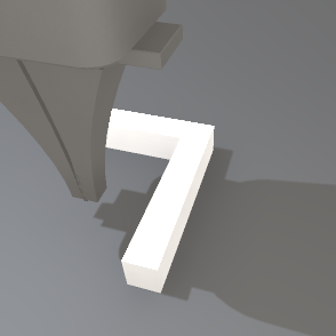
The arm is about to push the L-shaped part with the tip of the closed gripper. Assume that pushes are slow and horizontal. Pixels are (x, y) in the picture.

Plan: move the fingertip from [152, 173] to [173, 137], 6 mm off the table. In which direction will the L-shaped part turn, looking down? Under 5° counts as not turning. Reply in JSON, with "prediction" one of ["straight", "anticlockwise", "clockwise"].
{"prediction": "straight"}
